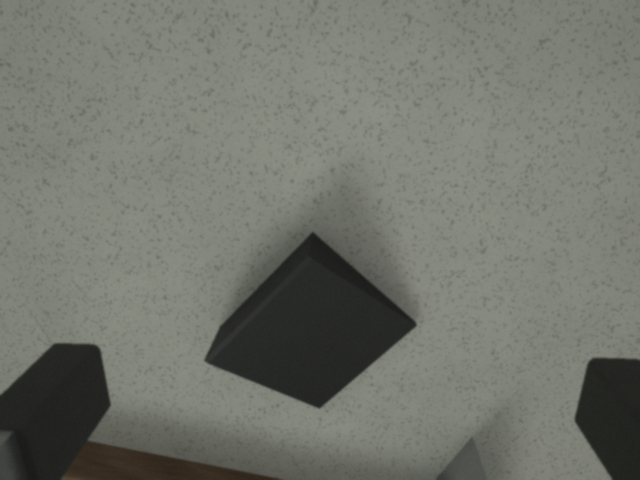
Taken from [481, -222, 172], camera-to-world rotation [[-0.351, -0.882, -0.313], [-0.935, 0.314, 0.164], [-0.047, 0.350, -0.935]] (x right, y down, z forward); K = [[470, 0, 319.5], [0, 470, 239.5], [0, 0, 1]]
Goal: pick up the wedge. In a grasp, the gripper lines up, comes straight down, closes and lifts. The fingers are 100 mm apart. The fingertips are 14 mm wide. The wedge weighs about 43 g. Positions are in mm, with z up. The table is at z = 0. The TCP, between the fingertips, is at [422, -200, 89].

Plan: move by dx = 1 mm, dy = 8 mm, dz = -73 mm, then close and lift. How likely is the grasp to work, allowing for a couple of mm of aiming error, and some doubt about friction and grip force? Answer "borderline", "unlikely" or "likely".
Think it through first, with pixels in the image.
Open fingertips: [182, 255] and [459, 261]
Their height above the table: 16 mm
Way in: clear.
The fingers overlap it by 9 mm from their tips.
They meet a corner or a slope.
That's too steep for friction to hold.
Answer: unlikely
